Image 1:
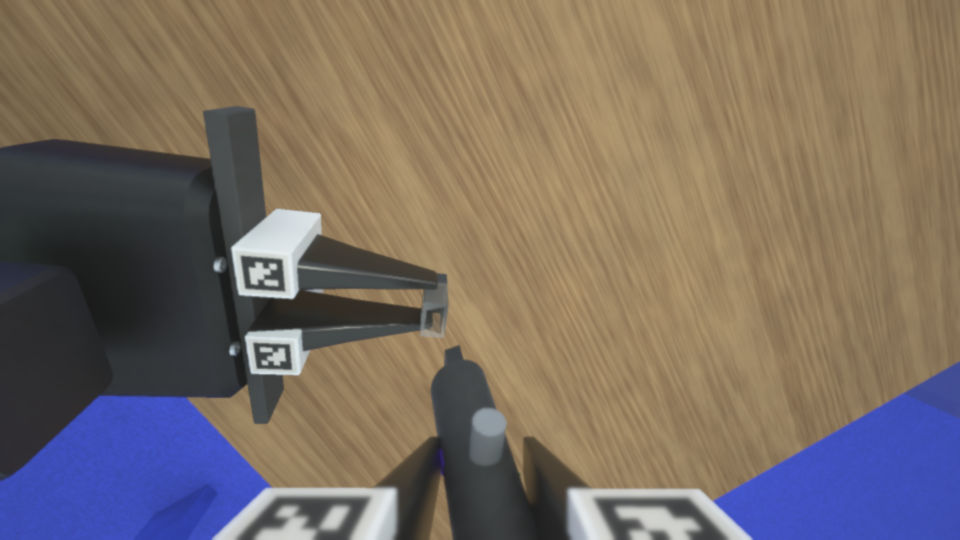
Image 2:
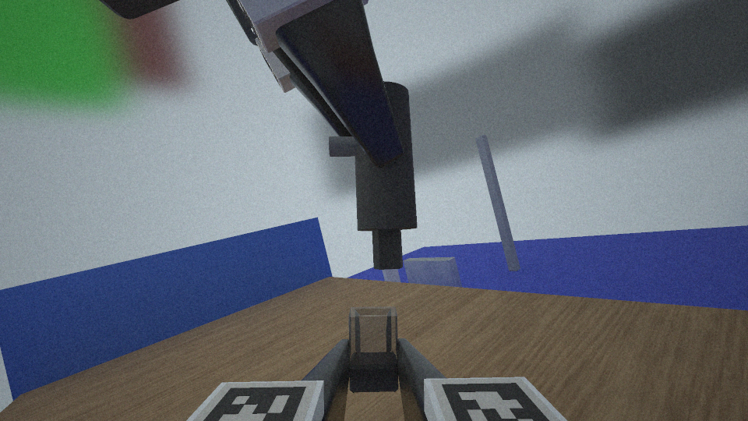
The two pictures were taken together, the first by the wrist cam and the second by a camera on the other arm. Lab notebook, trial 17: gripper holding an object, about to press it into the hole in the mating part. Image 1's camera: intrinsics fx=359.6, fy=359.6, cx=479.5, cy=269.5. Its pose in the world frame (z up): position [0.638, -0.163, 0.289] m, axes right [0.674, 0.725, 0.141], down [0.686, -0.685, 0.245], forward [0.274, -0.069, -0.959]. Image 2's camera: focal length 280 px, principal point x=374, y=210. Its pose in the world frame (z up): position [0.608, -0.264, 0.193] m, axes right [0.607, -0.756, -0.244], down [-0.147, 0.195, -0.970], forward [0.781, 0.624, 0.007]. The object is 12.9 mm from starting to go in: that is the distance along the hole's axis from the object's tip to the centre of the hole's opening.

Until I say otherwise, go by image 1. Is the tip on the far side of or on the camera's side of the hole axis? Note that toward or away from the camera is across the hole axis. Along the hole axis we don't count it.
far side
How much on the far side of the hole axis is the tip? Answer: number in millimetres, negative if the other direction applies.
7.0
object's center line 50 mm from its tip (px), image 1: x=485, y=495
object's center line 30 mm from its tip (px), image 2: x=385, y=187
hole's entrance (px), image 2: x=373, y=311
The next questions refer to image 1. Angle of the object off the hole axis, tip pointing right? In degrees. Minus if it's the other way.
-7
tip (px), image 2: x=389, y=268
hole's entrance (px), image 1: x=434, y=320
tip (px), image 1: x=451, y=357
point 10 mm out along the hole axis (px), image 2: x=372, y=281
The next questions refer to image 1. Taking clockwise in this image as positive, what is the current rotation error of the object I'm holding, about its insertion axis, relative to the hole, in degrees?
-5°
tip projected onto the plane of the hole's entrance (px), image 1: x=450, y=334
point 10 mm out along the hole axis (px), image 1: x=433, y=337
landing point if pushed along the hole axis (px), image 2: x=389, y=304
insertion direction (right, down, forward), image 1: [-0.11, -0.46, 0.88]
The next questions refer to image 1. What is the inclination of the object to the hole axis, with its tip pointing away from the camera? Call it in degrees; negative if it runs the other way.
1
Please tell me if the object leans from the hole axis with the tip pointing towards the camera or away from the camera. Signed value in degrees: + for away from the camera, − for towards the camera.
1
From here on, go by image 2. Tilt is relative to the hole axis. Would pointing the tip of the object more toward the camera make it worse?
Yes
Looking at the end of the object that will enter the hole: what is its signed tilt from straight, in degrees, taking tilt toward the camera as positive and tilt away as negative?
7°
